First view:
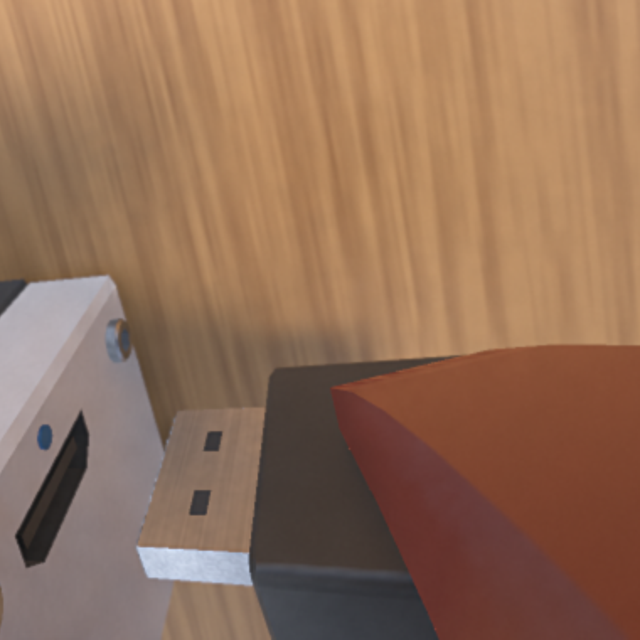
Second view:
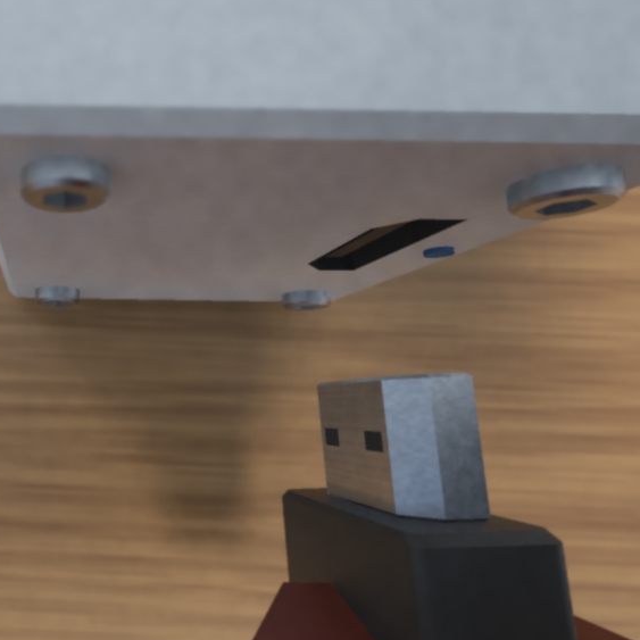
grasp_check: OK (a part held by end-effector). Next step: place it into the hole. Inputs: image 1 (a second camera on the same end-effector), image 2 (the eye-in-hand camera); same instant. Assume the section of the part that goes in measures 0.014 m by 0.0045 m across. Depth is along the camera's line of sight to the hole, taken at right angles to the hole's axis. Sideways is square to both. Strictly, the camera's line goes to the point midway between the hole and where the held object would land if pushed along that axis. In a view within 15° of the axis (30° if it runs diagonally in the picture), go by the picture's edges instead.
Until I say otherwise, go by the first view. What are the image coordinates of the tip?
(165, 492)

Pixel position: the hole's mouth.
(60, 488)

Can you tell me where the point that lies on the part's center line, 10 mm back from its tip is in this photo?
(287, 494)

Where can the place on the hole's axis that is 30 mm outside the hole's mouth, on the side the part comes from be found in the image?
(439, 509)

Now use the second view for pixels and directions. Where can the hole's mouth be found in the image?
(368, 248)

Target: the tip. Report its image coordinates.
(375, 379)

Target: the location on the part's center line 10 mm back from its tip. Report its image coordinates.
(391, 519)

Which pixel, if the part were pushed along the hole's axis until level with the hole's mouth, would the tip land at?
(367, 249)

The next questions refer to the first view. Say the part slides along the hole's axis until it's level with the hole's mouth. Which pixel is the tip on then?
(60, 487)

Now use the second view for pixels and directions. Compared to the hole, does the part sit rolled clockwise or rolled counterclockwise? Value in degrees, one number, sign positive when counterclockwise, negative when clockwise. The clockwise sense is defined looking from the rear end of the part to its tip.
+0.8

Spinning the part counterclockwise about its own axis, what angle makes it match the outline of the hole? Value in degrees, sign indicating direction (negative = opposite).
-0.8

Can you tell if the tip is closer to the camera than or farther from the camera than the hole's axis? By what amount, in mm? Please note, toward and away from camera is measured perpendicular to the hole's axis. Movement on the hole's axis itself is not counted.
0.1 mm farther

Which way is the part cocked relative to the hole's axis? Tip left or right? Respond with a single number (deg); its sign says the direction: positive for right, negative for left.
-2.5

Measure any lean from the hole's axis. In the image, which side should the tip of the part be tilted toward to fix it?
Right

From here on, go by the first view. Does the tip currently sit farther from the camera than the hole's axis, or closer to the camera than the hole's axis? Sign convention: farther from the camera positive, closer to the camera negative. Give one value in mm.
+0.1

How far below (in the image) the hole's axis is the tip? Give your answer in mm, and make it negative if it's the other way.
-0.1
